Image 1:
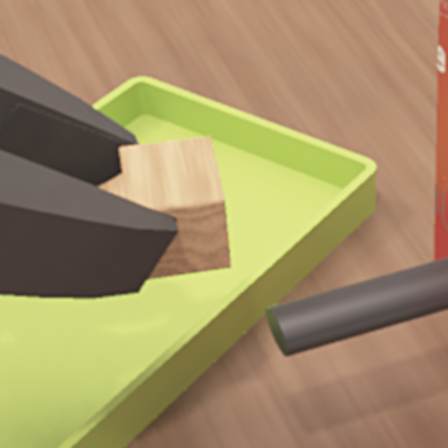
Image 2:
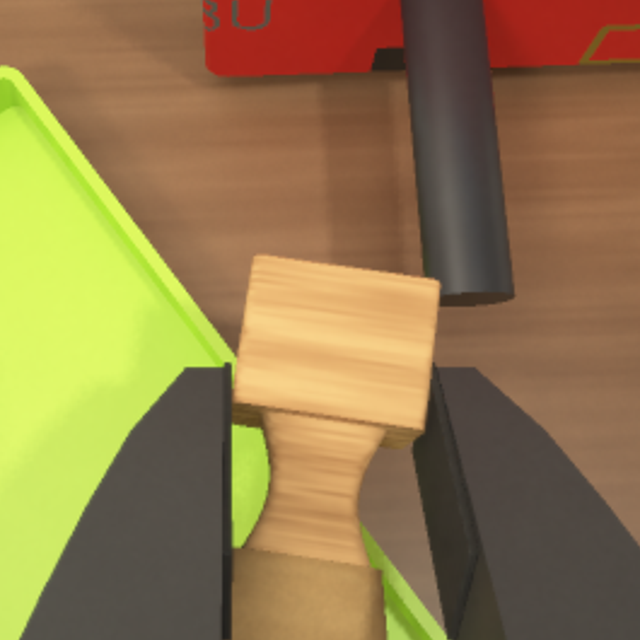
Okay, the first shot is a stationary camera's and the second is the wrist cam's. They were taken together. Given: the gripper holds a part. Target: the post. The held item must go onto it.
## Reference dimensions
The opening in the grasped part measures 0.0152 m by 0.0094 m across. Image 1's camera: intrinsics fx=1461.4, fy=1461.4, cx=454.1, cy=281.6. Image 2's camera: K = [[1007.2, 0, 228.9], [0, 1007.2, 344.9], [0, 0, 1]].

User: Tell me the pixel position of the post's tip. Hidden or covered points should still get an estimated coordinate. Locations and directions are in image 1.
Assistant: (276, 332)

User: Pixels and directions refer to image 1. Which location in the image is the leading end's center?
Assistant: (221, 201)

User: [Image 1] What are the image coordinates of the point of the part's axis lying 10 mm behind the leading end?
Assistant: (177, 207)

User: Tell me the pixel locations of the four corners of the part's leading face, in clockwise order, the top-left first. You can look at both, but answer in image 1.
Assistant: (210, 133), (225, 199), (232, 270), (217, 203)

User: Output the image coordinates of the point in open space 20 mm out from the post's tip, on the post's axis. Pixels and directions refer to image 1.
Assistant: (192, 356)

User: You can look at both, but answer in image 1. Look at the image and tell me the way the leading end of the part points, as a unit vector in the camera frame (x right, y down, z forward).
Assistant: [0.97, -0.15, 0.21]

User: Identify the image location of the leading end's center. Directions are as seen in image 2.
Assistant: (339, 287)

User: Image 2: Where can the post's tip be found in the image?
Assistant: (470, 299)

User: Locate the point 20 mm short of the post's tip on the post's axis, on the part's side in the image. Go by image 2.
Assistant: (481, 417)

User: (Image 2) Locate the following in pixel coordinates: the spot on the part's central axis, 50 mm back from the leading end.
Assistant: (293, 638)

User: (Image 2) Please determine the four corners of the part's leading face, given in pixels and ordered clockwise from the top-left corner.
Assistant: (253, 252), (443, 279), (416, 317), (250, 293)

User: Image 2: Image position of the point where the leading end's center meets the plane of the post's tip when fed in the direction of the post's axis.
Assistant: (338, 265)

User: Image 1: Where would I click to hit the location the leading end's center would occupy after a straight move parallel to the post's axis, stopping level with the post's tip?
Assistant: (235, 198)

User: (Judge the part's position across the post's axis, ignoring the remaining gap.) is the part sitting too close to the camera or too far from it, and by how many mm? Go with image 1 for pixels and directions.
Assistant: too far from the camera, 4.8 mm

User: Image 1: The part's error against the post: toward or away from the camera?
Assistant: Away

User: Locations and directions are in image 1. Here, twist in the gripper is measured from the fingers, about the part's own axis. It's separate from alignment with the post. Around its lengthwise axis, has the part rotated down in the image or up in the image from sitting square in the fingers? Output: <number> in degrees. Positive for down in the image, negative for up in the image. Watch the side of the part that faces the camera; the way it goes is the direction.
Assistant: 0.0

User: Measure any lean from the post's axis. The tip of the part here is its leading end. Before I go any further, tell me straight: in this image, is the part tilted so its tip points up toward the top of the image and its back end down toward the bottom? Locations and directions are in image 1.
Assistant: No

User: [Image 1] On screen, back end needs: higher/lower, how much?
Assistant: Lower, 6.9°

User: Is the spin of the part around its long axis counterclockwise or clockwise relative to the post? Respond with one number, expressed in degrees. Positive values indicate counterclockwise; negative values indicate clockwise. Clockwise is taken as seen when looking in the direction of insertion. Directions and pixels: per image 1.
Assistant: 0.0

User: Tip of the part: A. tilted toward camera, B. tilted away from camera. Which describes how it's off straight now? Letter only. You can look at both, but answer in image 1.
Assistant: A

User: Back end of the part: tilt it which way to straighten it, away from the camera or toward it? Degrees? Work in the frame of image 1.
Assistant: Toward the camera, 8.4°
